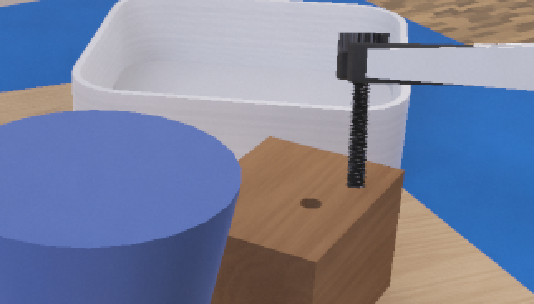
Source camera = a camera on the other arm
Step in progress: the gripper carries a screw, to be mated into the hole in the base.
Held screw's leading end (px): (355, 186)
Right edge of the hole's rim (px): (322, 204)
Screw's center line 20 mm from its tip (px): (360, 105)
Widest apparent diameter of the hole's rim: 23 px
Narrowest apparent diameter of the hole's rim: 11 px
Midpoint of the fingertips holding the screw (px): (344, 61)
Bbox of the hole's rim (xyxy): [299, 198, 322, 208]
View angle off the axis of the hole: 62°
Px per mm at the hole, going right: 4.0
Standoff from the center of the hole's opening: 5 mm
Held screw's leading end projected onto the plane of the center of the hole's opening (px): (353, 204)
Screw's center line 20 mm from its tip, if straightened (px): (363, 112)
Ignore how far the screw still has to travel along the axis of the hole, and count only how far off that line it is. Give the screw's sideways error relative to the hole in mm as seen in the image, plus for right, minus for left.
+10 mm
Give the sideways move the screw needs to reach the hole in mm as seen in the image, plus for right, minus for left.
-10 mm
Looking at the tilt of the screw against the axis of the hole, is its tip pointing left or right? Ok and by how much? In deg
2° right
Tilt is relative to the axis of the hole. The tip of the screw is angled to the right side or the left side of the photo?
It is angled to the right side.
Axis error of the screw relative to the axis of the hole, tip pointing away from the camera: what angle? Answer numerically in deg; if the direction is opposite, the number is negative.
-20
